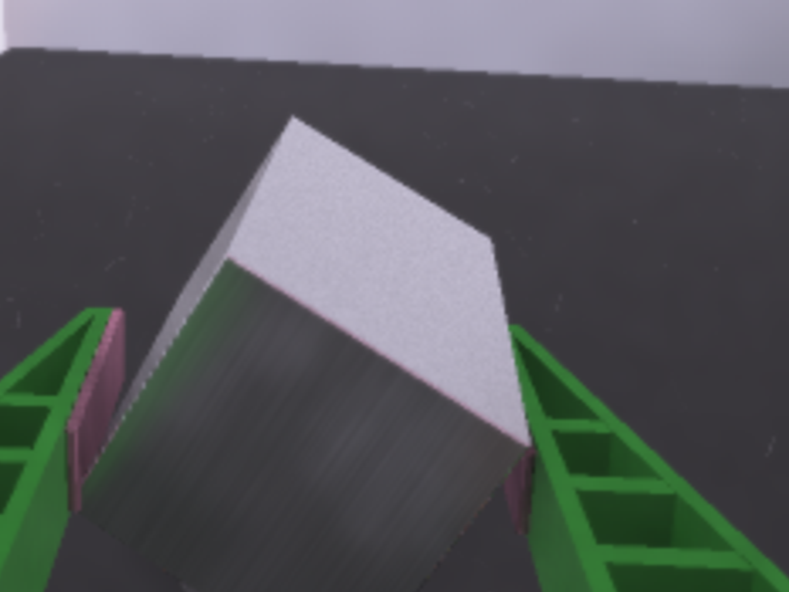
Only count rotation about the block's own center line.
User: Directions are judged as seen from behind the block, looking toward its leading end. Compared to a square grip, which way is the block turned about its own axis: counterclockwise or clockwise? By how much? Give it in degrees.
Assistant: 29.6° clockwise
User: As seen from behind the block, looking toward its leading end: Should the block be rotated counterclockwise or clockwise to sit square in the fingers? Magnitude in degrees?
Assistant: 29.6° counterclockwise
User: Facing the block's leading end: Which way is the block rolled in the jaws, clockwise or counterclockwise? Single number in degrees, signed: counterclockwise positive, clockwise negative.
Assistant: +29.6
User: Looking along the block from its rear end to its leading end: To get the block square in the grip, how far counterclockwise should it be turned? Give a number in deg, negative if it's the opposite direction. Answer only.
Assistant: +29.6
